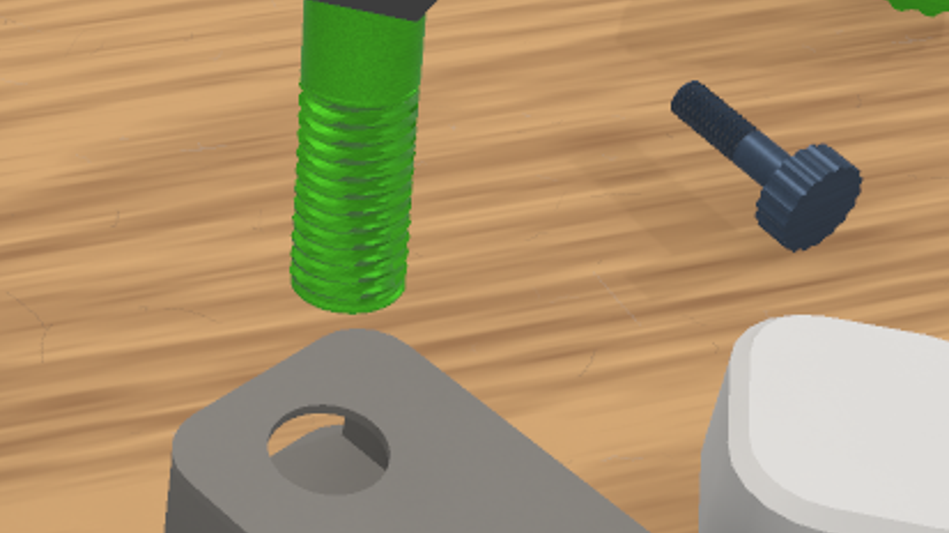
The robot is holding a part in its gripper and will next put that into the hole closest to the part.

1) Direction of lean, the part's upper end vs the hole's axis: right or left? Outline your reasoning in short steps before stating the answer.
Bottom at [347, 285]
30 mm back along its center line: [359, 88]
If it were straight, that would be at [375, 112]
The difference has a component of 19.4 px left
At about 7.84 px/mm, that's 19.4 / 7.84 = 2.5 mm
Its upper end leans asin(2.5 / 30) = 5° that way, so its bottom points right
Answer: Left
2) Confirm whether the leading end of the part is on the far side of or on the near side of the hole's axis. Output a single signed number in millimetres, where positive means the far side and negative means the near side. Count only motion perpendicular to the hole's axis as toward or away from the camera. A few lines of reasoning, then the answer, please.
Bottom at [347, 285], hole at [328, 449]
Gap along the axis ≈ 25.9 mm
Pushed straight in, it lands at [325, 418]
Its miss has a component of 29.7 px to the far side
Scale that way ≈ 5.09 px/mm
Offset = 29.7 / 5.09 = 5.8 mm
Answer: 5.8
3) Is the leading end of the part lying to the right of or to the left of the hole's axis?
Left
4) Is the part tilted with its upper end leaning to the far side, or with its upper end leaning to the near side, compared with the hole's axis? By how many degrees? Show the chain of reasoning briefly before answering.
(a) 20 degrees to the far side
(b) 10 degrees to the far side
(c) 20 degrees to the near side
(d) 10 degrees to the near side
Bottom at [347, 285]
30 mm back along its center line: [359, 88]
If it were straight, that would be at [375, 112]
The difference has a component of 24.8 px to the far side
At about 4.78 px/mm, that's 24.8 / 4.78 = 5.2 mm
Its upper end leans asin(5.2 / 30) = 10° that way, so its bottom points to the near side
Answer: b
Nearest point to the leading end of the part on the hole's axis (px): [350, 315]
